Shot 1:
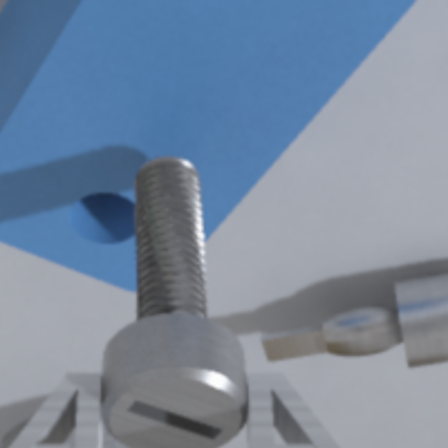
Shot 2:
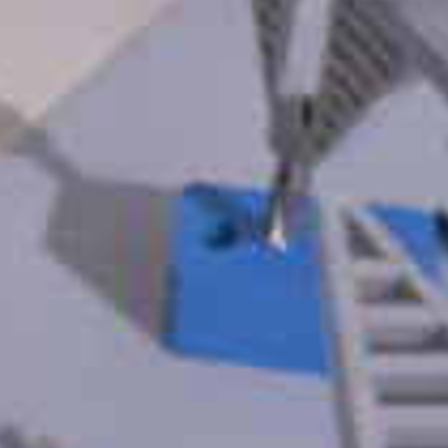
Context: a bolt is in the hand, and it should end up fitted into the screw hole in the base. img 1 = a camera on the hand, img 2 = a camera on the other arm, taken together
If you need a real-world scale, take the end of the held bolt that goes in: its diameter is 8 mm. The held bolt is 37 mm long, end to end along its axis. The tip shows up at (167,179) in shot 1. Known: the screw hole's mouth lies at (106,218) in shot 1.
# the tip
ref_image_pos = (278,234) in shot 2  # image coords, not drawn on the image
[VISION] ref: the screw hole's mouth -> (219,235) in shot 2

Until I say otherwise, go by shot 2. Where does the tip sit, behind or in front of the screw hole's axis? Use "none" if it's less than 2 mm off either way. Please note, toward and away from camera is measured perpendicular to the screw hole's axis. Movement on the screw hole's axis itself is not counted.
none
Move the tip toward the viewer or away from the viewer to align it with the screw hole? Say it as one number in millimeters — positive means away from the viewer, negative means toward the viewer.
1
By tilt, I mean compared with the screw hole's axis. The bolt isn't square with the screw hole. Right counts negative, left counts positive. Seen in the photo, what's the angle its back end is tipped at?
-2°
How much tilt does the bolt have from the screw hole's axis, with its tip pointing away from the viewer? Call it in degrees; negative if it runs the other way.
0
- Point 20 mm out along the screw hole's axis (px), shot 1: (100,338)
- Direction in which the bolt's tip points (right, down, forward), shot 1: [-0.03, -0.79, 0.61]
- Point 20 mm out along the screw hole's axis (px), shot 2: (227,172)
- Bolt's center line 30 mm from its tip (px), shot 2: (302,136)
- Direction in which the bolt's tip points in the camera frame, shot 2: [-0.05, 0.70, 0.71]
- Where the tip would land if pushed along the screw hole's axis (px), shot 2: (275,246)
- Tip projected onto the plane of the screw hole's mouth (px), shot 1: (167,156)
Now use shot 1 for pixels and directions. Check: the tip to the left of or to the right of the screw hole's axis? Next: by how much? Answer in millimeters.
Right, 8 mm
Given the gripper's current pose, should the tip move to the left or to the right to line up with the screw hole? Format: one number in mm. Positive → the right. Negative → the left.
-8
